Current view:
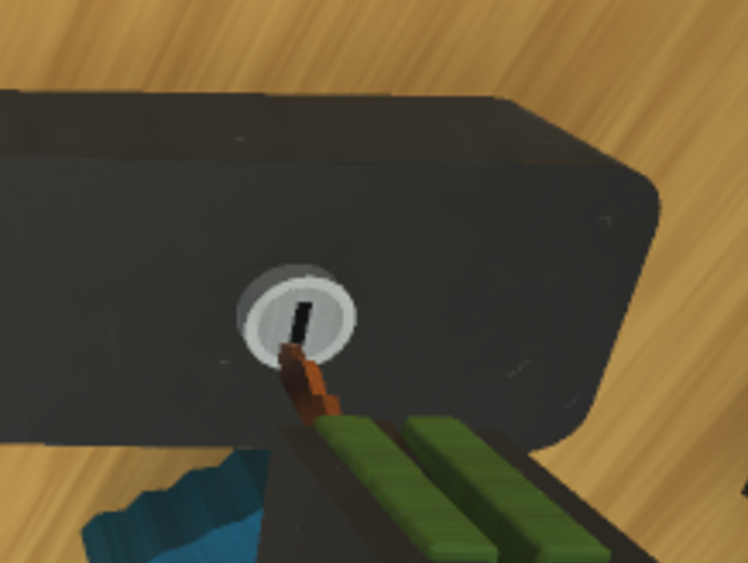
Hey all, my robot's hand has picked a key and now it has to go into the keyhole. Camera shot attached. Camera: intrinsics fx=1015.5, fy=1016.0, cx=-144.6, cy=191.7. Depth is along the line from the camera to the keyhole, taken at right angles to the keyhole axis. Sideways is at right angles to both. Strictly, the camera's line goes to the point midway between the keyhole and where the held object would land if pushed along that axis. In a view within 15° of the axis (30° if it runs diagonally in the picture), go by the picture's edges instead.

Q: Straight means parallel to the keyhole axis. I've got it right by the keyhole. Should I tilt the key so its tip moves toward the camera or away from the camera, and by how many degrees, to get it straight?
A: Tip toward the camera, 4.2°

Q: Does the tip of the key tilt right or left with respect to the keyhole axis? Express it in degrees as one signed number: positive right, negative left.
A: +1.8

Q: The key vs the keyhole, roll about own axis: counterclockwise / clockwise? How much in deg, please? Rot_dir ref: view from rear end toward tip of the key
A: 0.0°

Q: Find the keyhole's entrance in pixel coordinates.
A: (300, 324)

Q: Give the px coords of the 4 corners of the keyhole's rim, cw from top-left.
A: (297, 301), (312, 301), (303, 347), (287, 346)

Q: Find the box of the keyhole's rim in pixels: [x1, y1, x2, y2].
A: [287, 301, 312, 347]

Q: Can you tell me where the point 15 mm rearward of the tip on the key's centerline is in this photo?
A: (316, 401)

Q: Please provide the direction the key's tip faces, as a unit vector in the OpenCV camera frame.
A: [0.09, -0.37, 0.93]

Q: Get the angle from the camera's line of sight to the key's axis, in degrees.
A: 34.3°

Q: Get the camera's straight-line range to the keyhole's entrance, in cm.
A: 19.0 cm

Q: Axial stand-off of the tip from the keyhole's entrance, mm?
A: 7.8 mm
